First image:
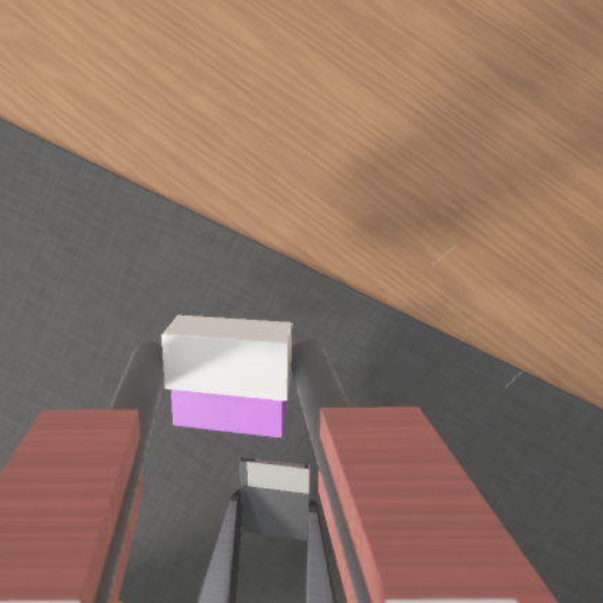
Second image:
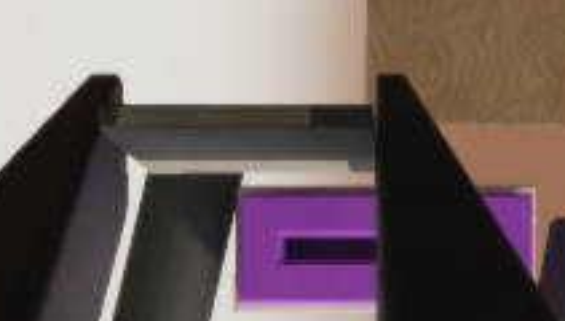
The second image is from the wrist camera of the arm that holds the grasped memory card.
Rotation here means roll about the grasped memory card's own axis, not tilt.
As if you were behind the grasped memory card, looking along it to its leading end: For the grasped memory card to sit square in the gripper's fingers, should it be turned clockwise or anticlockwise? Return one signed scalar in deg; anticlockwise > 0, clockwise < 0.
0.0
